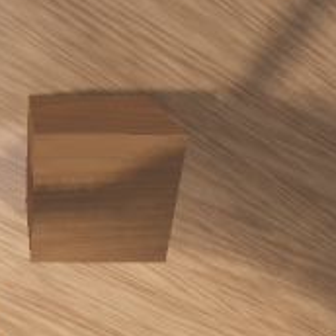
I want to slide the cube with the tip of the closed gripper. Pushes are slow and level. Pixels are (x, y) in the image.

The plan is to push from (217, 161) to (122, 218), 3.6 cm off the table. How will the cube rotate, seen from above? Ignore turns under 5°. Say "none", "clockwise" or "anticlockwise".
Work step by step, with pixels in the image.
In the image, it goes mostly left.
The center of mass is at (92, 173). Projected to the push's height, it's at (94, 178).
The push's line passes below the center of mass.
Pushing left, below the center of mass, turns it clockwise.
Answer: clockwise
